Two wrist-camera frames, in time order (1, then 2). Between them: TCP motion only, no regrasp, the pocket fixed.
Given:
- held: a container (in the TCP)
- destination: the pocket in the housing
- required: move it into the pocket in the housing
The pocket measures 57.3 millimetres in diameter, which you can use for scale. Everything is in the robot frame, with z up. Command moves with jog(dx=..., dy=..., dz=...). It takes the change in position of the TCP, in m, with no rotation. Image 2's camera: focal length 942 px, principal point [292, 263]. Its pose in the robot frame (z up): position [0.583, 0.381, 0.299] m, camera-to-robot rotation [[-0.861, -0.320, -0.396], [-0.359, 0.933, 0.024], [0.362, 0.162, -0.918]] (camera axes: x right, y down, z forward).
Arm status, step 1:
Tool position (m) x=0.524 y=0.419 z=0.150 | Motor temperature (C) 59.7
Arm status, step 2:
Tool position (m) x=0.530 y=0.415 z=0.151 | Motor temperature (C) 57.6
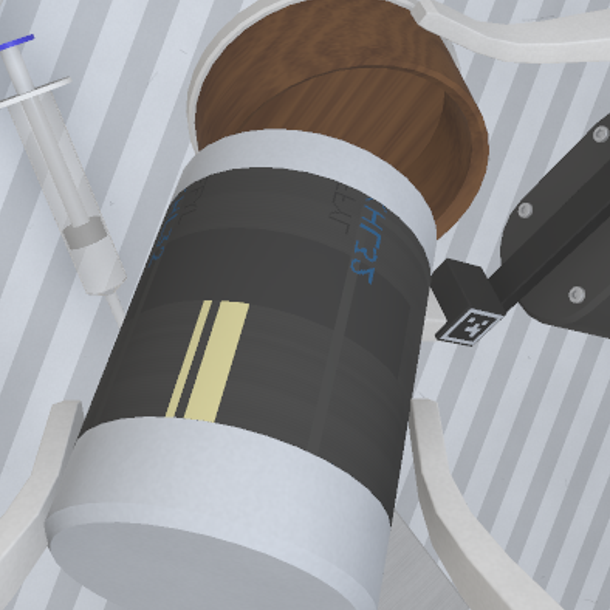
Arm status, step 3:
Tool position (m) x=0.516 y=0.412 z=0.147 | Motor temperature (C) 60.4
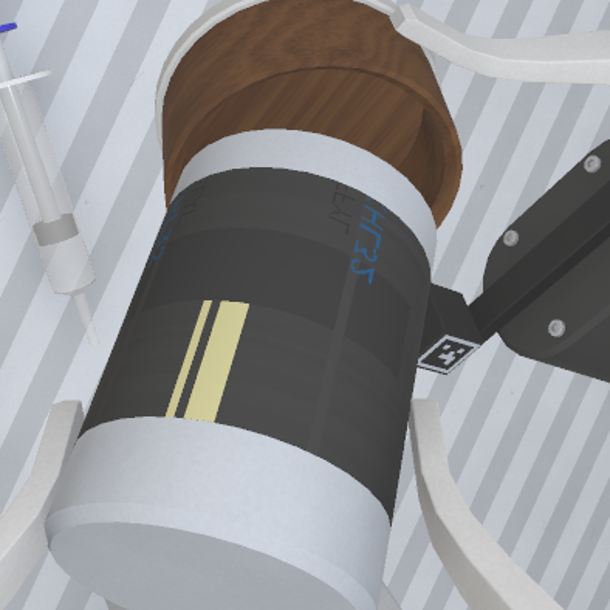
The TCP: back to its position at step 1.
jog(dx=0.008, dy=0.007, dz=0.003)
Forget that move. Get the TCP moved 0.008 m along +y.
jog(dx=0.000, dy=0.008, dz=0.000)
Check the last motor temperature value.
60.4 C
